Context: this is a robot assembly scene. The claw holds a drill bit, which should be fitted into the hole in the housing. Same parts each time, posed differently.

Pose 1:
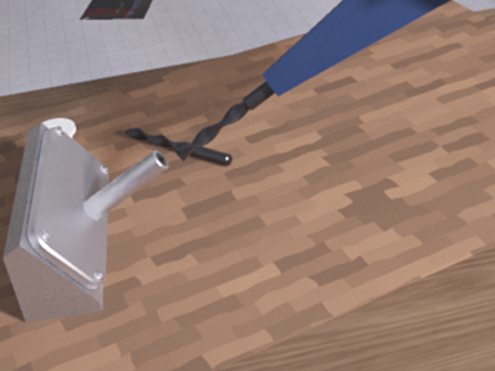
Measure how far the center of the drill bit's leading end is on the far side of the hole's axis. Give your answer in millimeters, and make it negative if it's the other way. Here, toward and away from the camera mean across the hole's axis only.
-7.5
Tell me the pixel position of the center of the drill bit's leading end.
[179, 156]
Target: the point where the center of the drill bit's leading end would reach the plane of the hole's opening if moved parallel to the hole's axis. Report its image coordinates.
[161, 168]

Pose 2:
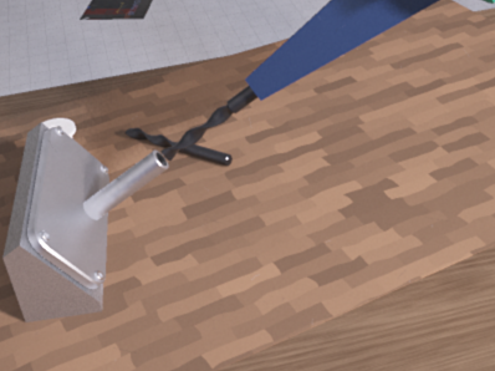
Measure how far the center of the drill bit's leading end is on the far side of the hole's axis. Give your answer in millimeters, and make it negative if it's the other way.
0.0
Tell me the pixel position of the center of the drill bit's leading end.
[165, 156]
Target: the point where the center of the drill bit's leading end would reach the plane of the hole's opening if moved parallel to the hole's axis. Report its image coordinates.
[161, 159]

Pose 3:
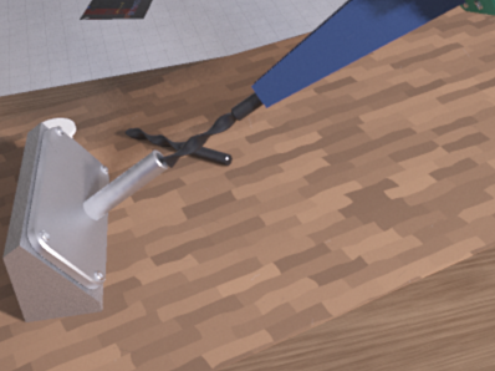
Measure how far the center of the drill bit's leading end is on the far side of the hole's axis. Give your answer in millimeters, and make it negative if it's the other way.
-1.1
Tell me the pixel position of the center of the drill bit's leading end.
[167, 162]
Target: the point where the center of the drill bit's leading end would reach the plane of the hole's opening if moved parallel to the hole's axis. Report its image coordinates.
[164, 164]

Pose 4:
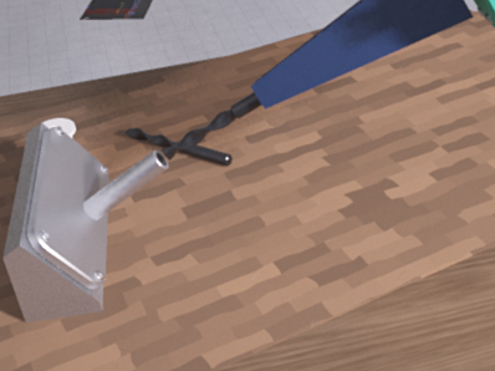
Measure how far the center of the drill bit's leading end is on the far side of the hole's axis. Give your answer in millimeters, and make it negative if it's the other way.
-1.2
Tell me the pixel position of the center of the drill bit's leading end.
[165, 154]
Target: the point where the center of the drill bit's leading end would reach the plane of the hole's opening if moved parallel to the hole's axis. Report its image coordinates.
[159, 158]

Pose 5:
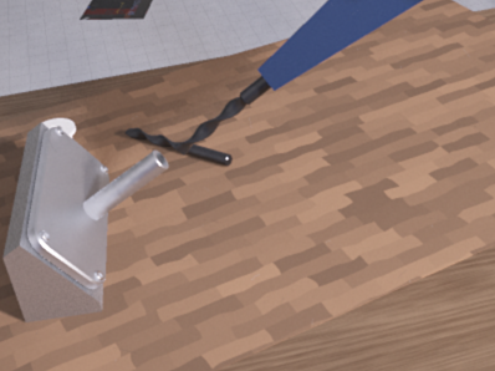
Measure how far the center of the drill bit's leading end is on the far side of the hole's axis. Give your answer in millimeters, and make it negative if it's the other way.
-3.0
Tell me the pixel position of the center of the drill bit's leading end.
[179, 150]
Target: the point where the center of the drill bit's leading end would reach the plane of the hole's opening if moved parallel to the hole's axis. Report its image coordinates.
[161, 163]

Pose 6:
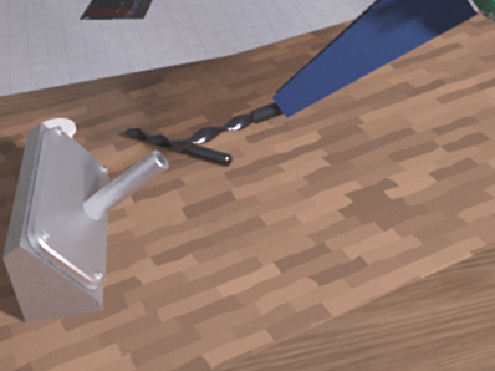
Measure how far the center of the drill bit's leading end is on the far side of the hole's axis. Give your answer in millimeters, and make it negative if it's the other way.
-1.5
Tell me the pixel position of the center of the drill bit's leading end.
[173, 147]
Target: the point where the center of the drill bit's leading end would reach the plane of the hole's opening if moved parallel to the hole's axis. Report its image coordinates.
[159, 157]

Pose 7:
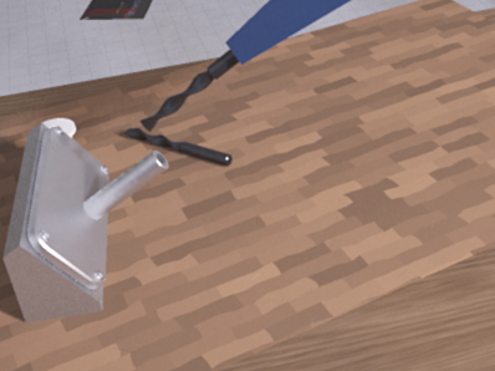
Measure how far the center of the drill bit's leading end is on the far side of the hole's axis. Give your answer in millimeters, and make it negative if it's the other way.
-10.9
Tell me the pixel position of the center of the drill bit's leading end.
[145, 126]
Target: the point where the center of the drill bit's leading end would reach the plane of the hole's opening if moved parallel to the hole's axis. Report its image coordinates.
[132, 135]

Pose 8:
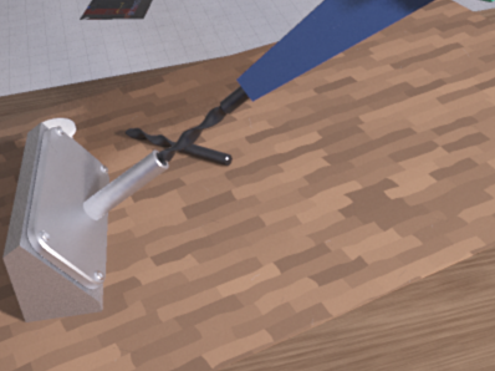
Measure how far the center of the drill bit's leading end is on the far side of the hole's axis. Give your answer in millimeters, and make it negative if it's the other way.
0.0
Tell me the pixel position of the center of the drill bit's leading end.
[164, 156]
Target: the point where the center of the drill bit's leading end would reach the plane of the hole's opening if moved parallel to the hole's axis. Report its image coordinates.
[161, 159]
